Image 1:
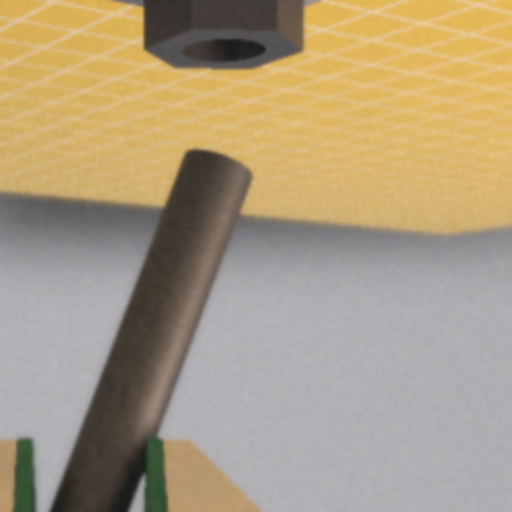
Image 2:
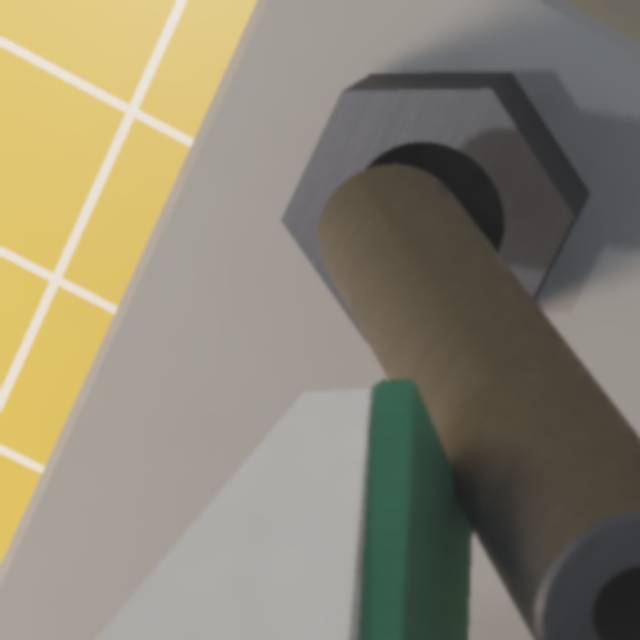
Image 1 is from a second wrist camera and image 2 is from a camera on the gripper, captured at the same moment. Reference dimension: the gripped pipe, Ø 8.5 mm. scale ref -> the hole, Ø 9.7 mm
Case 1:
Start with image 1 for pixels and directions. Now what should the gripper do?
Swing the gripped pipe's rear end 20° right and 11° away from the camera, pivoting on its tip. Move the gripped pipe 0.6 mm right and 1.2 mm toward the camera. Then slide it straight in.
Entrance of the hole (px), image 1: [223, 50]
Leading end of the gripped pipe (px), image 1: [218, 166]
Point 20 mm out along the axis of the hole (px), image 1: [223, 224]
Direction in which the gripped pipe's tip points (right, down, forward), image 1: [0.35, -0.92, 0.15]
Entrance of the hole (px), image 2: [427, 218]
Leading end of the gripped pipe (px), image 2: [392, 235]
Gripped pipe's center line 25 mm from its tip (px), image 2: [490, 383]
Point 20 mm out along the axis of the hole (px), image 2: [363, 282]
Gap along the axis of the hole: 13.1 mm
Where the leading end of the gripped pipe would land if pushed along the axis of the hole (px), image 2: [432, 197]
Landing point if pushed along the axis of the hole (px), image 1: [218, 53]
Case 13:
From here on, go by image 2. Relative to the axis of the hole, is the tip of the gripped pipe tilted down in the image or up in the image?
Up
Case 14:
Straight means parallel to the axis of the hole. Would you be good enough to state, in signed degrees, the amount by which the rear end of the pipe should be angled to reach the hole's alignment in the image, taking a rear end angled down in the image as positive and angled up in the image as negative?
-7°
